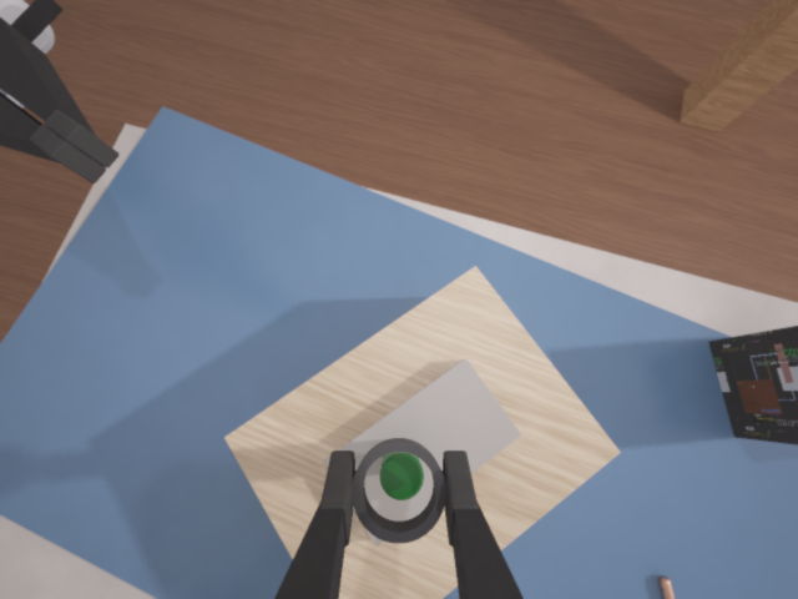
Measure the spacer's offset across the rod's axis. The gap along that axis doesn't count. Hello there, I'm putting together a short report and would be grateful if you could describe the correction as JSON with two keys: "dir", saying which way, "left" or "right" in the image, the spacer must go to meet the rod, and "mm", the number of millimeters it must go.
{"dir": "right", "mm": 1.1}
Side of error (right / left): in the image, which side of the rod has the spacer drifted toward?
Left
